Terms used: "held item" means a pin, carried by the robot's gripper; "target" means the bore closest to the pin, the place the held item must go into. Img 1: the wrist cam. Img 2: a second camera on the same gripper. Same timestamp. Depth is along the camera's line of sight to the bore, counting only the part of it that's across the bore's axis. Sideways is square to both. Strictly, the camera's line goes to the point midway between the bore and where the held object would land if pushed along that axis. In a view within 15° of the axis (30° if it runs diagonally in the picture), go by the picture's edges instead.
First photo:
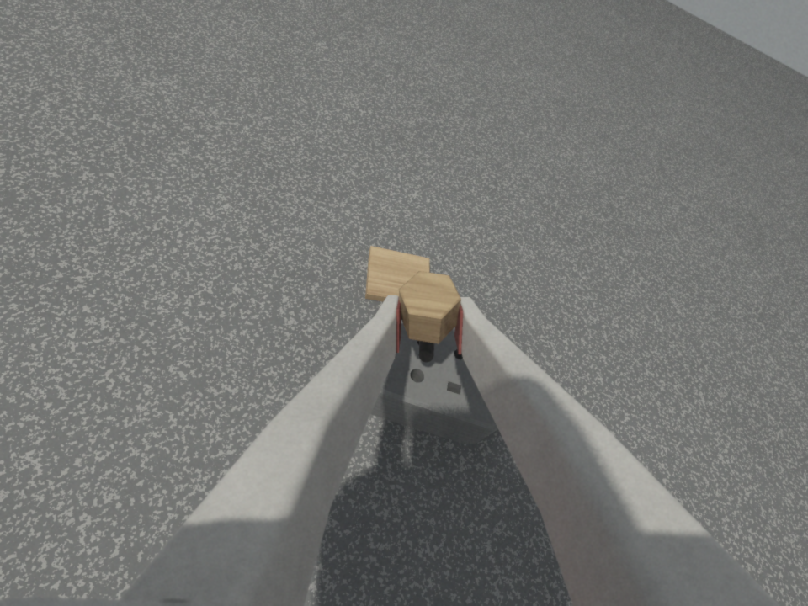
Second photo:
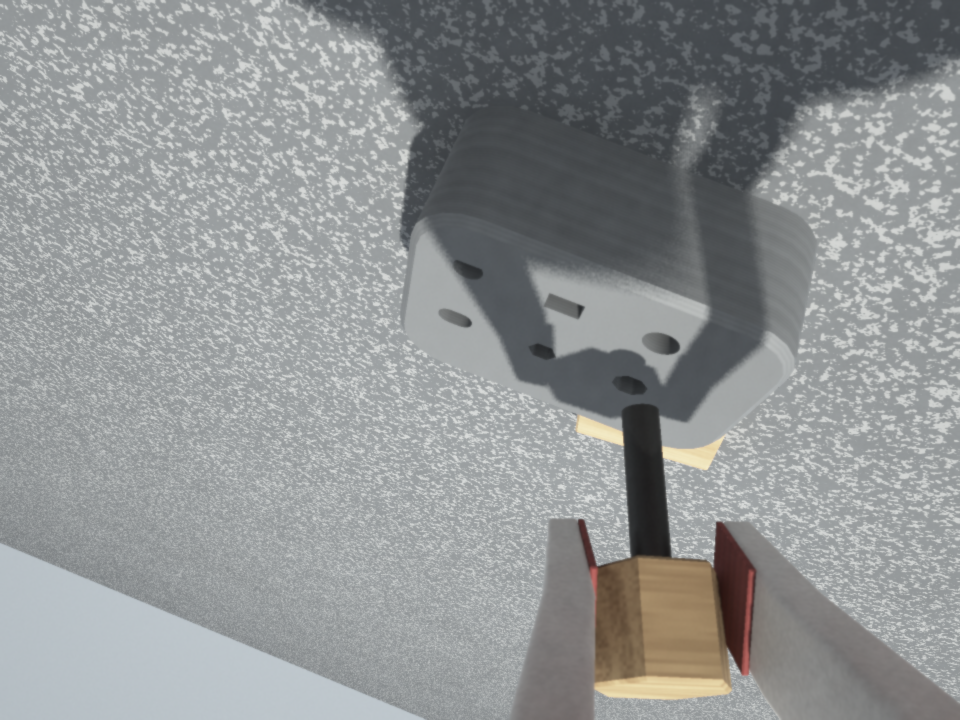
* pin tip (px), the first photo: (426, 355)
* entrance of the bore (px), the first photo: (417, 375)
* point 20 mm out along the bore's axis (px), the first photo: (435, 353)
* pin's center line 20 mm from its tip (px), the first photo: (427, 327)
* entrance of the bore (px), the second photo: (660, 343)
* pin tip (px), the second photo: (640, 411)
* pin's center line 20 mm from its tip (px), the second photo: (649, 541)
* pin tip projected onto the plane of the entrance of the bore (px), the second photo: (655, 356)
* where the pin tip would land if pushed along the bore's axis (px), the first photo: (417, 366)
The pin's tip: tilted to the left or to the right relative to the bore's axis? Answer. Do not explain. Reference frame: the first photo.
right
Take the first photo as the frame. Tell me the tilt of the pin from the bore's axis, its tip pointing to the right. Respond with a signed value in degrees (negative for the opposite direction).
16
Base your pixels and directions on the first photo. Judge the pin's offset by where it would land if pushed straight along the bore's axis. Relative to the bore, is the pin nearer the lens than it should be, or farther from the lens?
Farther
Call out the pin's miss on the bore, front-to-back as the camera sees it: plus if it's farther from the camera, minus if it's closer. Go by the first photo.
+3.3 mm
